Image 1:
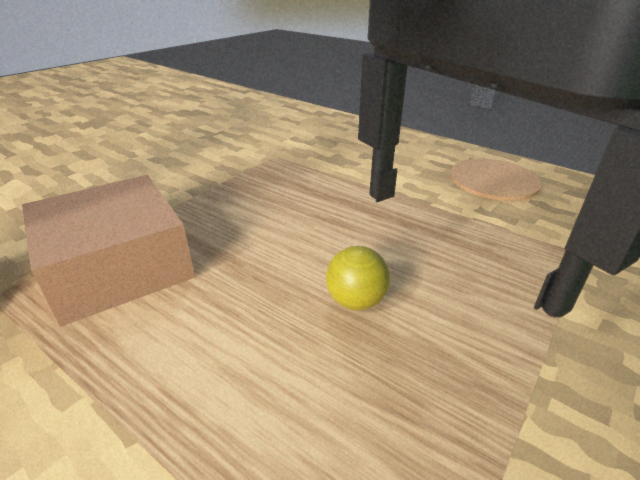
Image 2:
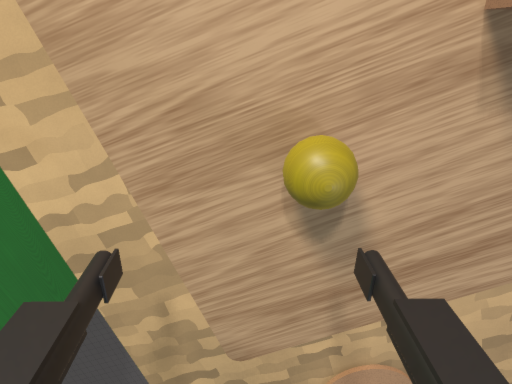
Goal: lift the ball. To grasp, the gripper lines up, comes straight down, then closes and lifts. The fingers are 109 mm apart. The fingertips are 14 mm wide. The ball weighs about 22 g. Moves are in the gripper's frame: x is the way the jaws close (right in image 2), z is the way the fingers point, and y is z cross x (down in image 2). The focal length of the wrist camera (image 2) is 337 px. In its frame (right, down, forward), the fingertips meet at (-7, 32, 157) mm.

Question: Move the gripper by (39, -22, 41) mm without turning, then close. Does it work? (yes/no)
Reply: yes

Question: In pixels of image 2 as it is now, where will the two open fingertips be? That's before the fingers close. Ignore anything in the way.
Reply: (211, 181) and (407, 183)

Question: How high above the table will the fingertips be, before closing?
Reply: 24 mm

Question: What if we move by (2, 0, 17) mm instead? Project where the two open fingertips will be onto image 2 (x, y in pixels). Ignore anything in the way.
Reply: (136, 240) and (349, 240)
